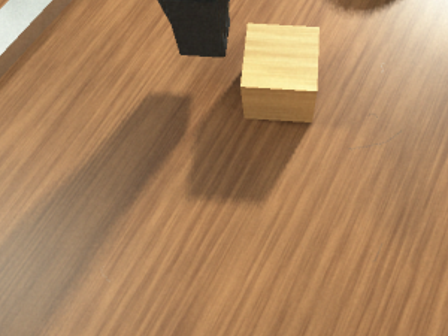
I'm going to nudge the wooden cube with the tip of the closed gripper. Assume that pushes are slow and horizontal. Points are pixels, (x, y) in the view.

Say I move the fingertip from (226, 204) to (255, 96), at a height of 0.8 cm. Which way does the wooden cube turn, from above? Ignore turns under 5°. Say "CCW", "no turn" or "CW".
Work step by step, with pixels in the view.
In the view, it goes mostly up.
The center of mass is at (280, 74). Projected to the push's height, it's at (280, 81).
The push's line passes left of the center of mass.
Pushing up, left of the center of mass, turns it clockwise.
Answer: CW
